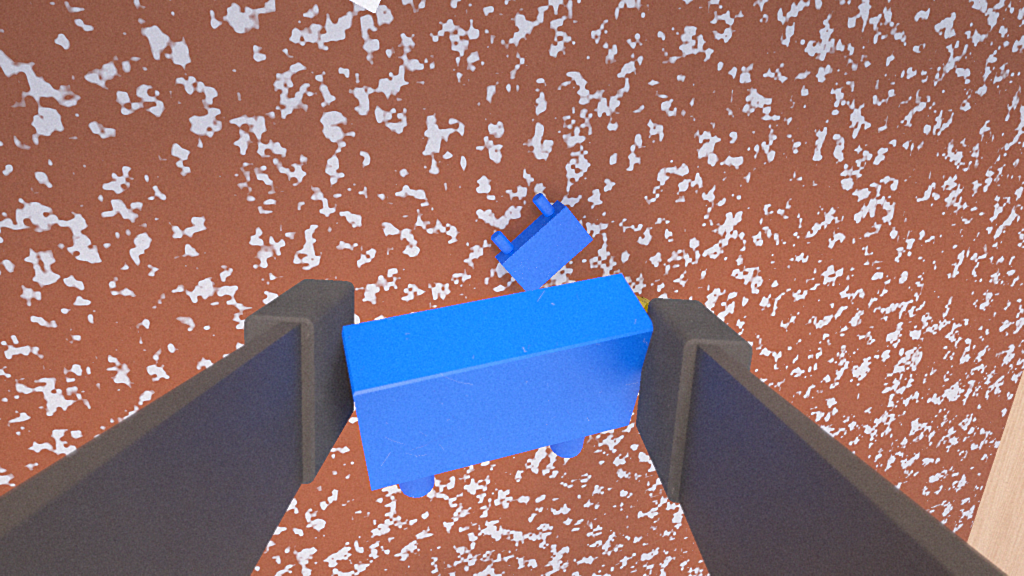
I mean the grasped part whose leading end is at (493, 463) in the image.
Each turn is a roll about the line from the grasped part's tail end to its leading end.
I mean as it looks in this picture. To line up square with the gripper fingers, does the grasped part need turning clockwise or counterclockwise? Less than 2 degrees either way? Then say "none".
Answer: Clockwise
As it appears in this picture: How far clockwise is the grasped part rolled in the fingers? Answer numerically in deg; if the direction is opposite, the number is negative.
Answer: -19
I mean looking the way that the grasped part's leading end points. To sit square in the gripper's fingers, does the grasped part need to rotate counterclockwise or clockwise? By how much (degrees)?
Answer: Clockwise, 19 degrees
